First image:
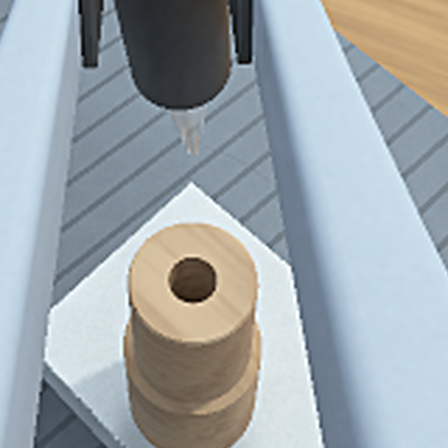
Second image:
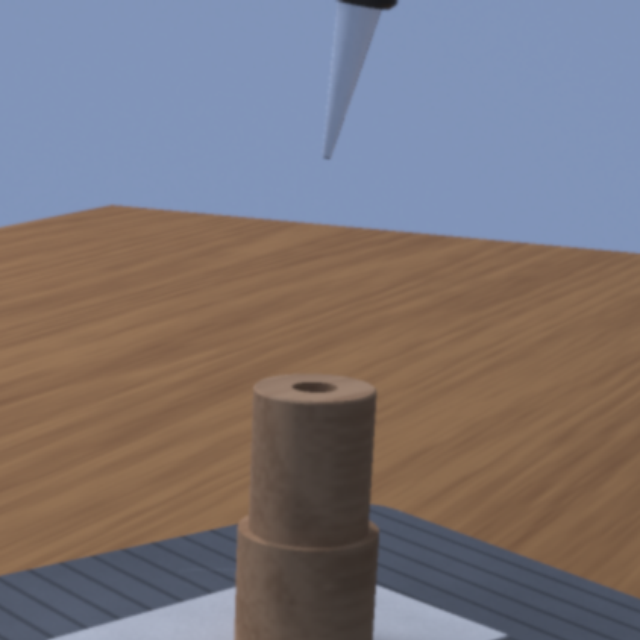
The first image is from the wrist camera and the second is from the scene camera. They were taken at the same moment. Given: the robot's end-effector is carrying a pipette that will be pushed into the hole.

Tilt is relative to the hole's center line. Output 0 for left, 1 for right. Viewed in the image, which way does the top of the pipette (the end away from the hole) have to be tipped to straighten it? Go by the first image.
1

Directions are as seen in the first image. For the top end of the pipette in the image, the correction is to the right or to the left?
right

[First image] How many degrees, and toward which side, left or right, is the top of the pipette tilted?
3 degrees, left

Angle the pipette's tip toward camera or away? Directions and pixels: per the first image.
toward

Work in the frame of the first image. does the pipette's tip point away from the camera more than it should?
yes

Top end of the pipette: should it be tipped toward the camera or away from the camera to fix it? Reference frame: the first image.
away
